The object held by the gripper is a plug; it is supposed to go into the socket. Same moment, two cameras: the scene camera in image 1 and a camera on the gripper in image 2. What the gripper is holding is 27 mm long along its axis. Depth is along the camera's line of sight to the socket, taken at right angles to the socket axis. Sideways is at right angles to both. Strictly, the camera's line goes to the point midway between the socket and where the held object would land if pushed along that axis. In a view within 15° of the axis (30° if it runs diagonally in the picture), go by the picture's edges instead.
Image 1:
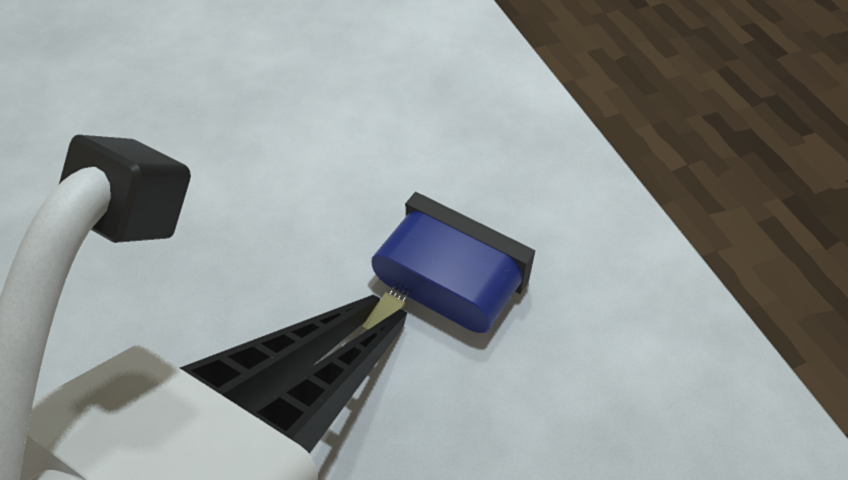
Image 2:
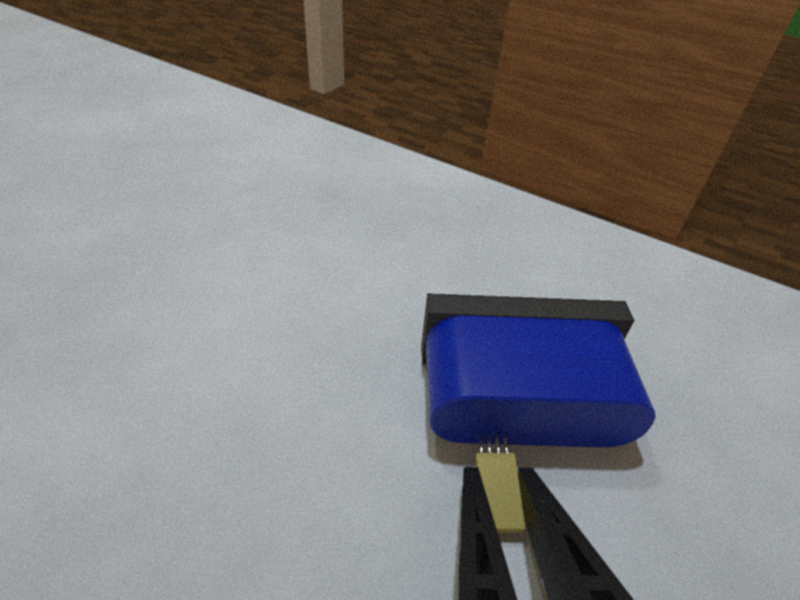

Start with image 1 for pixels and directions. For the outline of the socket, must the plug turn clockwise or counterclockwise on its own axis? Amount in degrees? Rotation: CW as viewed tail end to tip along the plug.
clockwise, 2 degrees

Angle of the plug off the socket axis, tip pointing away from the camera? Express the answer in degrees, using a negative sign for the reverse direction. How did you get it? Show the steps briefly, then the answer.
If it were straight, the plug would be seen about 63° from end-on
It's seen about 72° from end-on
Its tail end leans 72 - 63 = 9° away from the camera, so its tip points towards the camera
=> -9

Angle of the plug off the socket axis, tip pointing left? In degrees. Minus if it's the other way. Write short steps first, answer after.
Tip at [402, 289]
10 mm back along its center line: [391, 305]
If it were straight, that would be at [390, 303]
The difference has a component of 1.5 px right
At about 2.08 px/mm, that's 1.5 / 2.08 = 0.7 mm
Its tail end leans asin(0.7 / 10) = 4° that way, so its tip points left
=> 4

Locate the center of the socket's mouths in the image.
[404, 287]

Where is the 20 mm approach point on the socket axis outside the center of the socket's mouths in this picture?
[381, 317]

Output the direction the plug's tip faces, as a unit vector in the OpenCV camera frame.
[0.52, -0.77, 0.38]

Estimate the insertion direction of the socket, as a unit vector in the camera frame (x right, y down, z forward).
[0.54, -0.67, 0.51]

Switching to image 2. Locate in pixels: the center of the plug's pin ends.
[492, 436]

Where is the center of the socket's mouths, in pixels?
[494, 433]

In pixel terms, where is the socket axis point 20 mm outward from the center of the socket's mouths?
[503, 497]

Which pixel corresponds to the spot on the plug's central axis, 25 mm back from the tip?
[502, 524]

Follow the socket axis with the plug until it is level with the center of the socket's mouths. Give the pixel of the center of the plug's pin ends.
[491, 433]

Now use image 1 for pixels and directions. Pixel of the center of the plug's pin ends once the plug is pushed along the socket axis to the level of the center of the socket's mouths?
[403, 287]
